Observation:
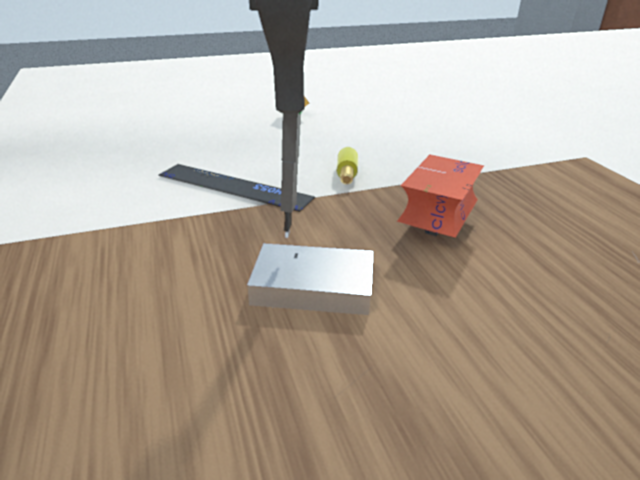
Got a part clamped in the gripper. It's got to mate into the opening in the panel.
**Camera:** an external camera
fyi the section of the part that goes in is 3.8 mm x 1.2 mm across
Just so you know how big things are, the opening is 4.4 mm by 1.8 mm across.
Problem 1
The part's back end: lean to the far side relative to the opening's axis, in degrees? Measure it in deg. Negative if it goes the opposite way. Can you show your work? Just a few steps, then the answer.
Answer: Lower end at (287,235)
50 mm back along its center line: (291,131)
If it were straight, that would be at (283,131)
The difference has a component of 0.3 px to the near side
At about 0.88 px/mm, that's 0.3 / 0.88 = 0.3 mm
Its back end leans asin(0.3 / 50) = 0° that way
So: 0
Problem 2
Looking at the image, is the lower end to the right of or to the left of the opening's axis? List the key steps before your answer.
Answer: Lower end at (287,235), opening at (296,255)
Gap along the axis ≈ 10.7 mm
Pushed straight in, it lands at (288,254)
Its miss has a component of 8.0 px left
Scale that way ≈ 2.13 px/mm
Offset = 8.0 / 2.13 = 3.8 mm
So: left
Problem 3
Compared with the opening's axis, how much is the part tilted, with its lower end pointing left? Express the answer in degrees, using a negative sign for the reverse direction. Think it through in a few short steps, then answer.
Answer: Lower end at (287,235)
50 mm back along its center line: (291,131)
If it were straight, that would be at (283,131)
The difference has a component of 7.3 px right
At about 2.47 px/mm, that's 7.3 / 2.47 = 3.0 mm
Its back end leans asin(3.0 / 50) = 3° that way, so its lower end points left
So: 3
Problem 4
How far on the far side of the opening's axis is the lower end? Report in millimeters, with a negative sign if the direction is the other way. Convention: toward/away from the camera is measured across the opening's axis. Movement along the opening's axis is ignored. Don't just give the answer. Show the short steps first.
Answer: Lower end at (287,235), opening at (296,255)
Gap along the axis ≈ 10.7 mm
Pushed straight in, it lands at (288,254)
Its miss has a component of 1.0 px to the far side
Scale that way ≈ 1.2 px/mm
Offset = 1.0 / 1.2 = 0.8 mm
So: 0.8
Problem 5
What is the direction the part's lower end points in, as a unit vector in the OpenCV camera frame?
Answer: [-0.07, 0.84, 0.54]
